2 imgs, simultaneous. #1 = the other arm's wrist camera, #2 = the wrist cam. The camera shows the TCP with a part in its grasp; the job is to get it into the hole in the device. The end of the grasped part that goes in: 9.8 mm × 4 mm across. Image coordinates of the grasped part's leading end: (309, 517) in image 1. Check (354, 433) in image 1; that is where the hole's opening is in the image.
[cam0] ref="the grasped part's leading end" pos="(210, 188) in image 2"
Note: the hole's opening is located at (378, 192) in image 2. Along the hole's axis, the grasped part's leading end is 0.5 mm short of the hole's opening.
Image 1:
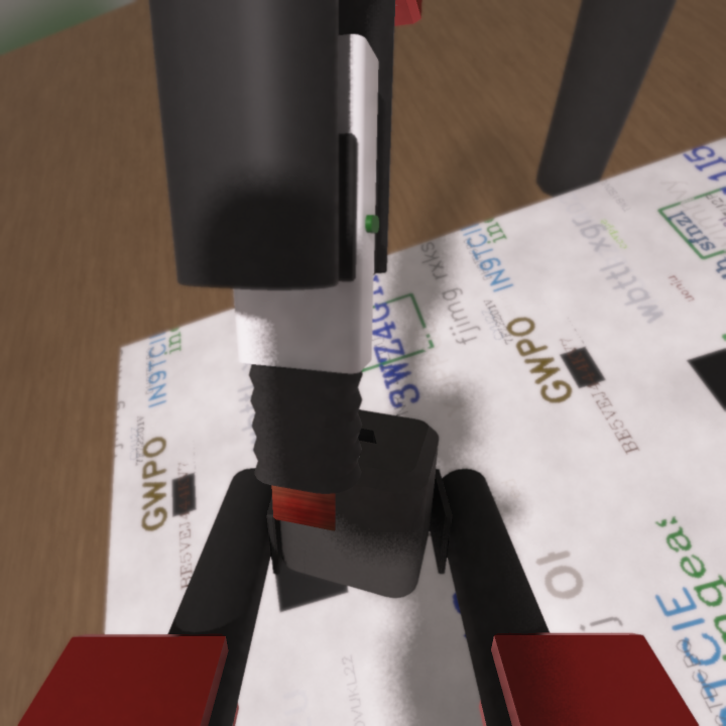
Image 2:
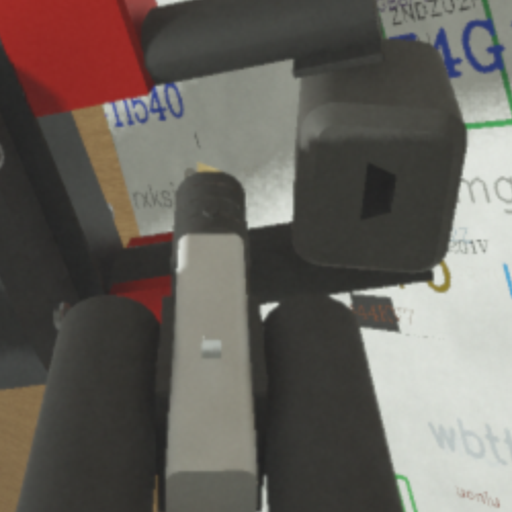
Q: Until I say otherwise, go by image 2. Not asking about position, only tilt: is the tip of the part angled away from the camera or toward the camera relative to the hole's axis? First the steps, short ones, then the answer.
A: Tip at (210, 188)
50 mm back along its center line: (210, 453)
If it were straight, that would be at (158, 465)
The difference has a component of 12.2 px toward the camera
At about 7.09 px/mm, that's 12.2 / 7.09 = 1.7 mm
Its tail end leans asin(1.7 / 50) = 2° that way, so its tip points away from the camera
Final answer: away
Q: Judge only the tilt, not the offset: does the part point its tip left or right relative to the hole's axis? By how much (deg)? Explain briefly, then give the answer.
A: Tip at (210, 188)
50 mm back along its center line: (210, 453)
If it were straight, that would be at (158, 465)
The difference has a component of 52.3 px right
At about 9.94 px/mm, that's 52.3 / 9.94 = 5.3 mm
Its tail end leans asin(5.3 / 50) = 6° that way, so its tip points left
Final answer: left, 6°
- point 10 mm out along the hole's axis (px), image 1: (355, 389)
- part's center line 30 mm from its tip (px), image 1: (304, 319)
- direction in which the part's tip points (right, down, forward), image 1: [-0.02, 0.96, 0.27]
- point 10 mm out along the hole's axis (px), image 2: (384, 232)
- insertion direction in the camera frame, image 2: [0.07, -0.42, 0.90]
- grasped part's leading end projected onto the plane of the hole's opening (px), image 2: (210, 186)
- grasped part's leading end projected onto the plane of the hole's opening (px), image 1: (309, 519)
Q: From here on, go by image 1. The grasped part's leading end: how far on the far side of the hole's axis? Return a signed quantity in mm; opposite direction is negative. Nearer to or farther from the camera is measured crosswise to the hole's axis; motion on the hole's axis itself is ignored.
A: -24.4
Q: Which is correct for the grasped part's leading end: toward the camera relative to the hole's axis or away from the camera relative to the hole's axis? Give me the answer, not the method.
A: toward
